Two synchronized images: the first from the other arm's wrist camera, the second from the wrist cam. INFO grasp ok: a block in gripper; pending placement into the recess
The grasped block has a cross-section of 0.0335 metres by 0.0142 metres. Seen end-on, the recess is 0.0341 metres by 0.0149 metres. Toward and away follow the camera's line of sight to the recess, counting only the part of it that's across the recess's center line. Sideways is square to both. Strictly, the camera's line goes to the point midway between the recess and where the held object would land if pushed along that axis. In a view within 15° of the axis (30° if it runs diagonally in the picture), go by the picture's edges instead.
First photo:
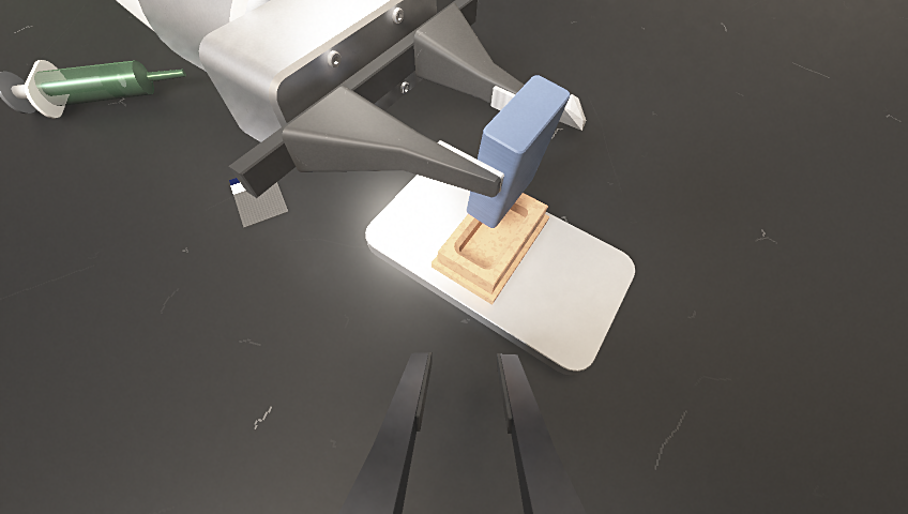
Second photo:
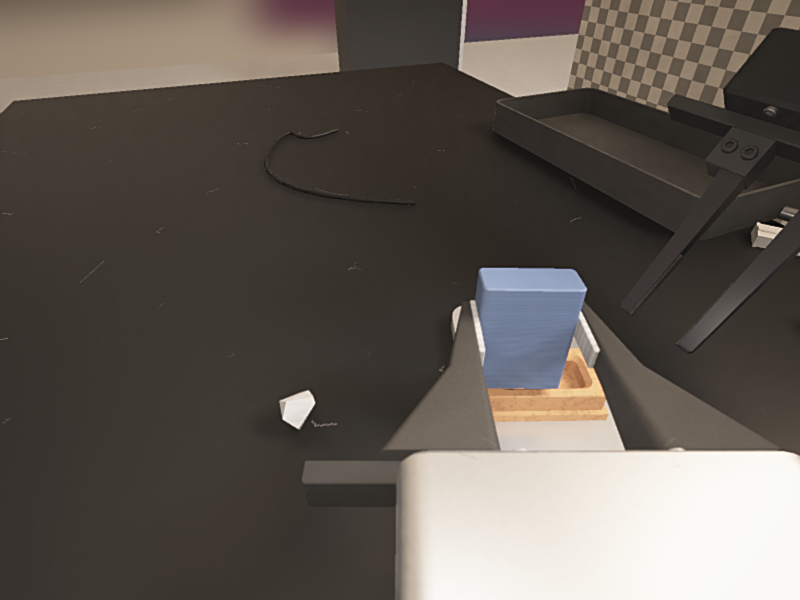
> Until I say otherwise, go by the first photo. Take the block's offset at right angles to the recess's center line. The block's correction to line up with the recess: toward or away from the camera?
Toward

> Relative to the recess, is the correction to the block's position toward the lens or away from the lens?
Toward the lens

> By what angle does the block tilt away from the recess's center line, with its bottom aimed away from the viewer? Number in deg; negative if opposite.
2.8

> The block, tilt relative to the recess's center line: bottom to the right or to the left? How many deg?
4.2° left

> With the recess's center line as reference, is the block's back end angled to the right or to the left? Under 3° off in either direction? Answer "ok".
right
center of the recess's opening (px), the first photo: [495, 227]
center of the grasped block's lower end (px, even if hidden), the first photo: [500, 194]
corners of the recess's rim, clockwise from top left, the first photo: [500, 191], [531, 207], [489, 267], [456, 247]
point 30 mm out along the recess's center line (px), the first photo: [506, 176]
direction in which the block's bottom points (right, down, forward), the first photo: [-0.09, 0.43, 0.90]
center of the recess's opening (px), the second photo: [540, 370]
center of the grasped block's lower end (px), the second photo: [511, 376]
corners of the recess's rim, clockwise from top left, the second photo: [494, 358], [576, 356], [588, 384], [500, 385]
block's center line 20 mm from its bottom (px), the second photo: [519, 335]
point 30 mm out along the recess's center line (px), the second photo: [555, 313]
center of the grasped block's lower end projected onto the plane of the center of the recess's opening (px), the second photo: [510, 382]
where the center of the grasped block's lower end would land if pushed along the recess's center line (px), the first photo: [499, 199]
